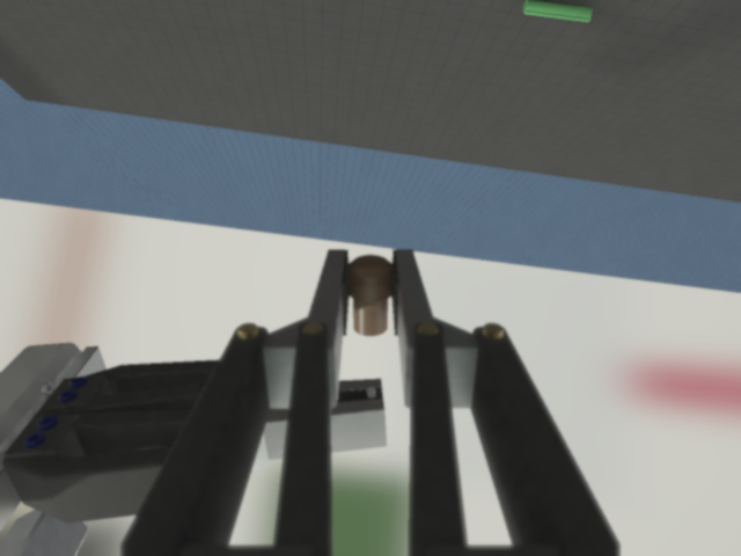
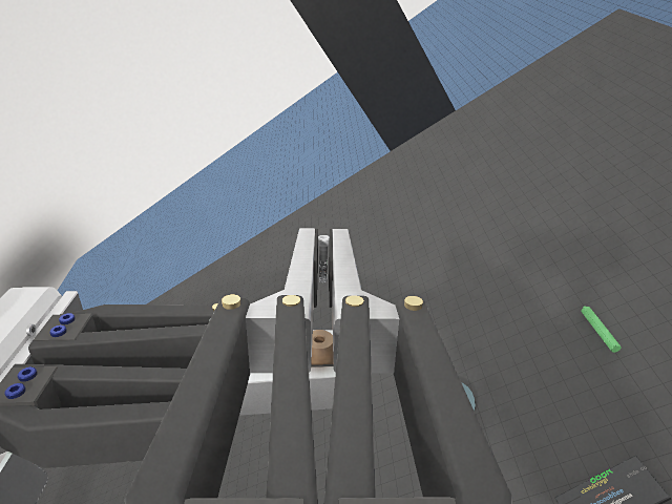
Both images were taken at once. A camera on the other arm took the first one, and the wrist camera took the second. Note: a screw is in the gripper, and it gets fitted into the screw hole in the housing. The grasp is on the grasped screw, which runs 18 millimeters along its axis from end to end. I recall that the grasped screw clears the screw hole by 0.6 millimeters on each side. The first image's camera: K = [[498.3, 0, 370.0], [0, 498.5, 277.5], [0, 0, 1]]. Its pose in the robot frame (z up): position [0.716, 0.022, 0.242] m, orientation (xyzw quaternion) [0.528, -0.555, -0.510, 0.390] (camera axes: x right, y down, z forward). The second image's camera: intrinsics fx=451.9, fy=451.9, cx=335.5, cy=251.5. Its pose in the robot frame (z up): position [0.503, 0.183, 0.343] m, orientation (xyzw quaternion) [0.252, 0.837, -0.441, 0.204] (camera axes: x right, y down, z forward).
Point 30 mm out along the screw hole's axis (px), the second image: (320, 275)
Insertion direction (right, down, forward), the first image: [0.00, -0.89, -0.45]
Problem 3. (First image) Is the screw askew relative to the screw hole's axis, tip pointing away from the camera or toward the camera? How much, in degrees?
Hard to tell from this view: somewhere between 19 deg toward and 15 deg away. A closer look or another angle would help.
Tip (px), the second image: (323, 280)
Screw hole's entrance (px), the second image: (319, 338)
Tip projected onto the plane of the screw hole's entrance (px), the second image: (322, 338)
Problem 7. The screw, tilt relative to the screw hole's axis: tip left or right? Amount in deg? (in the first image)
Unclear from this view: somewhere between 23 deg left and 7 deg right. I'd look again from closer, or from another side.
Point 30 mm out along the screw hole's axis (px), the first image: (370, 397)
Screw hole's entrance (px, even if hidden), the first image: (370, 326)
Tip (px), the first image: (371, 389)
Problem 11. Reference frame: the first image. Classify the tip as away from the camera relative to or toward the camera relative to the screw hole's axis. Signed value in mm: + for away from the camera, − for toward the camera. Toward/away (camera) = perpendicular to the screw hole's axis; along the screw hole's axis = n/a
1.1
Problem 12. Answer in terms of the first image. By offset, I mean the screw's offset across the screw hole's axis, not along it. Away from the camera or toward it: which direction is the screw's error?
Away from the camera.
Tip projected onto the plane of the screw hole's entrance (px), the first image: (371, 325)
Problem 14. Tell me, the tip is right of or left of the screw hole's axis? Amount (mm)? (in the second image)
Right, 1.0 mm
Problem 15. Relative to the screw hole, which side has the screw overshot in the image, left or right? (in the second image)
Right
